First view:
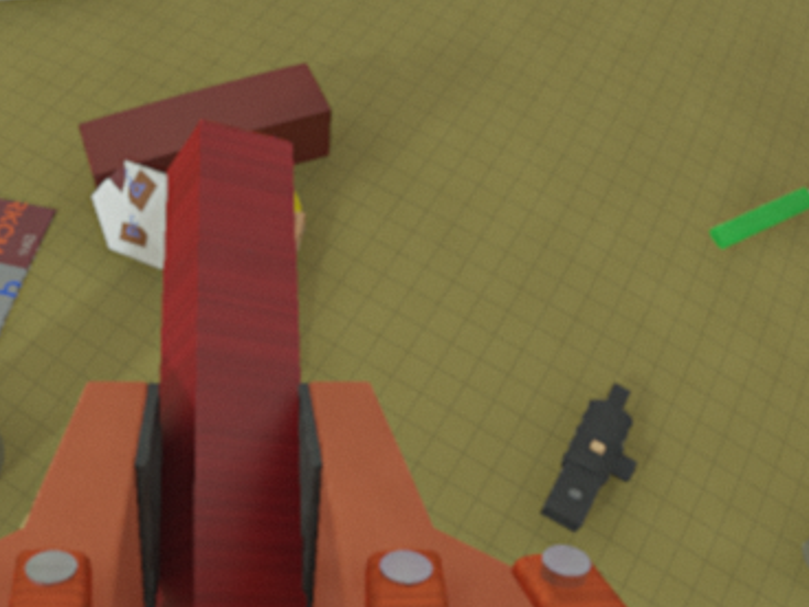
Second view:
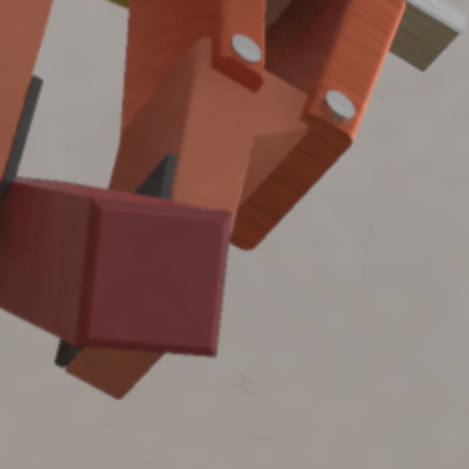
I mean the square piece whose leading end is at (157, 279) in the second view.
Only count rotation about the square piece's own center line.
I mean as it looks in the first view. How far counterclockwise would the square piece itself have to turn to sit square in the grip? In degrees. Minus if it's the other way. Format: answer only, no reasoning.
23

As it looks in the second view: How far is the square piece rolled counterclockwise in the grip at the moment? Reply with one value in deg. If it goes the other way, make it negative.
23

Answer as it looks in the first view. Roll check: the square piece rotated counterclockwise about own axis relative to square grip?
No

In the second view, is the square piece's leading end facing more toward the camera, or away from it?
Toward
